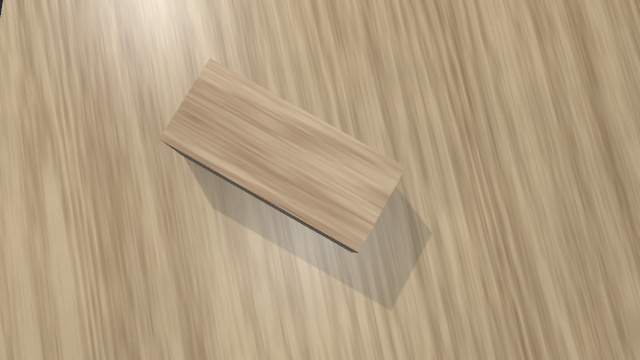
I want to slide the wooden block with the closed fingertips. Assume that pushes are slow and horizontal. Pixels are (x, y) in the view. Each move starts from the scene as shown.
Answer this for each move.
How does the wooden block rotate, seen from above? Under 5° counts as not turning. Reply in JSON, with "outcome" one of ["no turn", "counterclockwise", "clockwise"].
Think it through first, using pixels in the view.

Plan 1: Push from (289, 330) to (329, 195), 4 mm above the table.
Center of mass: (285, 161)
Looking along the push, its line passes 21 mm right of the center of mass.
Pushing on the right turns it counterclockwise.
Answer: {"outcome": "counterclockwise"}

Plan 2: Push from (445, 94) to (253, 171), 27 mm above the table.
Center of mass: (285, 161)
Looking along the push, its line passes 1 mm left of the center of mass.
The fingertip meets that side 38° from head-on, so it slides along it, and the force ends up left of the center of mass.
That turns it clockwise.
Answer: {"outcome": "clockwise"}
